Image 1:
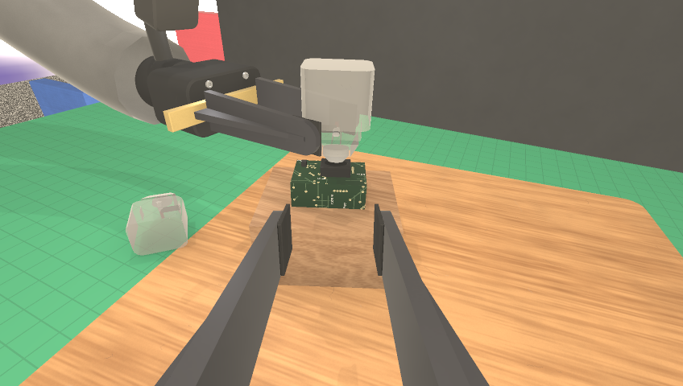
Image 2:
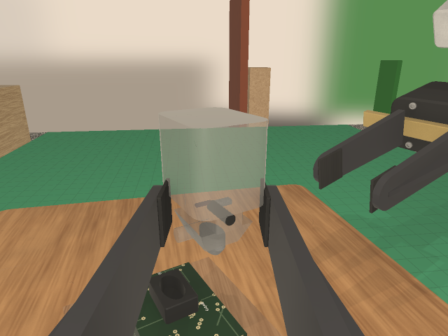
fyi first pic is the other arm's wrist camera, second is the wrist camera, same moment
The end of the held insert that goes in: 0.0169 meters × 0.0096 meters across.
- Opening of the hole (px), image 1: (335, 162)
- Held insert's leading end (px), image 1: (335, 160)
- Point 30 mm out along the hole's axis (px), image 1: (336, 124)
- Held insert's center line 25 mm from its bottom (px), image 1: (336, 125)
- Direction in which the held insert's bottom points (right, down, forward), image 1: [-0.03, 0.85, 0.53]
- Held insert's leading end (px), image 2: (212, 249)
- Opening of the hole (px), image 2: (172, 286)
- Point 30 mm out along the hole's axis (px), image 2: (168, 226)
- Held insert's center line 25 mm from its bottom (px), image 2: (211, 199)
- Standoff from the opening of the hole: 12.0 mm
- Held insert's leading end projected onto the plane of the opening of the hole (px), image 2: (212, 271)
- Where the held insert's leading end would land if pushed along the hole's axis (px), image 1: (335, 176)

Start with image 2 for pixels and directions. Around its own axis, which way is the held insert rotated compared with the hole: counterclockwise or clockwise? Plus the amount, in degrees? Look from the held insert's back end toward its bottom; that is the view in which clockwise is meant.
0.0 deg

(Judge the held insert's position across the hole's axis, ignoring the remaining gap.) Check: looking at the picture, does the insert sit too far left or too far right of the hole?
Too far right

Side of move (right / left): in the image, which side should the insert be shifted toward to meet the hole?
Left

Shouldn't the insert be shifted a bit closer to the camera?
Yes

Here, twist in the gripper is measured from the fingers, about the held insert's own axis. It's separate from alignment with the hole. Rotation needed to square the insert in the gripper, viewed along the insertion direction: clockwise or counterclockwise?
Clockwise

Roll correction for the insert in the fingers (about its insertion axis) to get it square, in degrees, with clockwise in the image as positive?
30.9°

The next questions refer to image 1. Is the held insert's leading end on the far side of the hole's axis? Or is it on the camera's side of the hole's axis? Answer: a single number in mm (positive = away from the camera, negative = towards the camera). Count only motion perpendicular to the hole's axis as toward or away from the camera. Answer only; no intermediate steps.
-20.4

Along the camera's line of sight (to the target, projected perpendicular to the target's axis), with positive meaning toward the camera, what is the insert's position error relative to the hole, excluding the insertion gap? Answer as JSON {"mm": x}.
{"mm": 20.4}
